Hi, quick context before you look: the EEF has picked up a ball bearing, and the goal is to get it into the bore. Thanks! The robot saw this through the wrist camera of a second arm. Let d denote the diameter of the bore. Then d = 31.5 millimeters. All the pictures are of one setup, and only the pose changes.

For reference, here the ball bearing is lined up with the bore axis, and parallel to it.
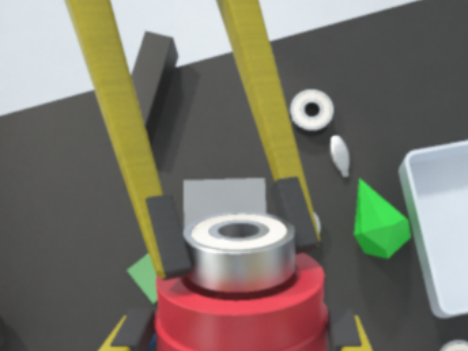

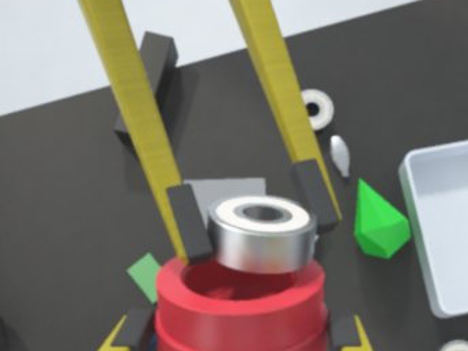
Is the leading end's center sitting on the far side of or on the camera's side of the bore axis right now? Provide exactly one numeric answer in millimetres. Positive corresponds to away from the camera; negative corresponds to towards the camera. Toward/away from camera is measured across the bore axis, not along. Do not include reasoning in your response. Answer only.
5
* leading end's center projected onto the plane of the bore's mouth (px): (260, 265)
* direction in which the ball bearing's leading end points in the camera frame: [-0.10, 0.88, 0.46]

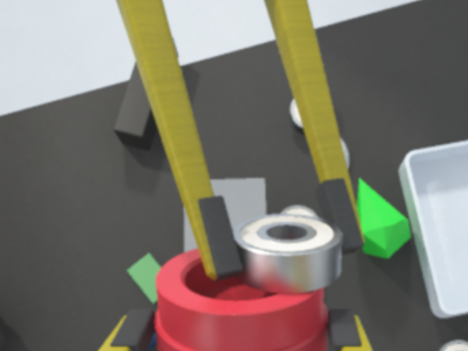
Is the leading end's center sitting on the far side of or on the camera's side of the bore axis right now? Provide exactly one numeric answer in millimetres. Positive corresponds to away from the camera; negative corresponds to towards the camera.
2
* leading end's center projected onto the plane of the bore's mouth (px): (286, 269)
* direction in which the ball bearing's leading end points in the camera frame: [0.00, 0.89, 0.45]

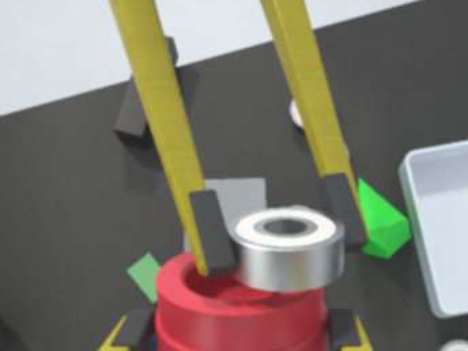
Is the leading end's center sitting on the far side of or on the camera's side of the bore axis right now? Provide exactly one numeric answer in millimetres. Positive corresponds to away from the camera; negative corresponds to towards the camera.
-8
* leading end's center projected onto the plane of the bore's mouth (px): (285, 284)
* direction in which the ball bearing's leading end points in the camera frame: [0.00, 0.89, 0.45]

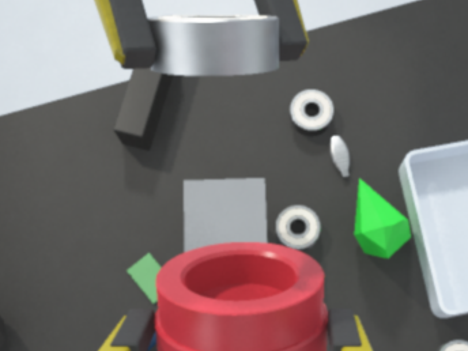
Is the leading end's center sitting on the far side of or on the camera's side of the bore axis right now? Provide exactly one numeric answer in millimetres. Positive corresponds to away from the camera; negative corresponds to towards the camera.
1
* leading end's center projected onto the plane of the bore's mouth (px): (225, 272)
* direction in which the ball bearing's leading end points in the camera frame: [0.00, 0.89, 0.45]
